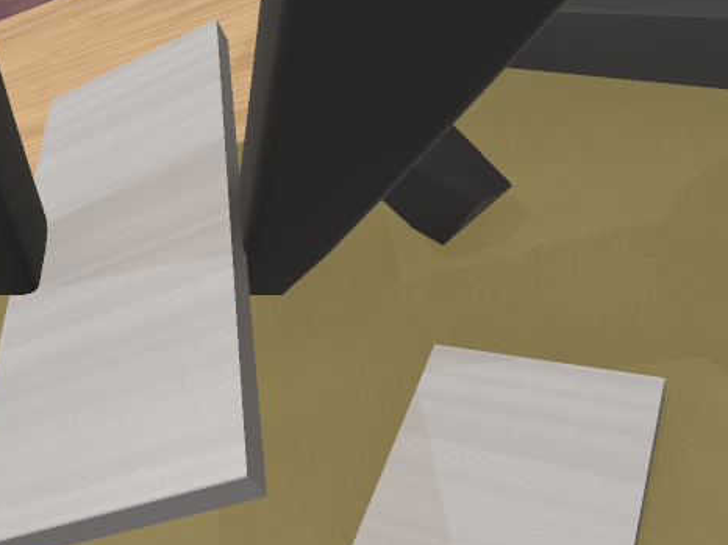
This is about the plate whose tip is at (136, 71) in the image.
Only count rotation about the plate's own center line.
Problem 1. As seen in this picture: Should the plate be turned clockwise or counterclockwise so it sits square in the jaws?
Clockwise
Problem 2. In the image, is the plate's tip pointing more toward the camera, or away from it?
Away
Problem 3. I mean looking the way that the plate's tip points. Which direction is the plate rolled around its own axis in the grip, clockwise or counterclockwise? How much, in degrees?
Counterclockwise, 28.0 degrees
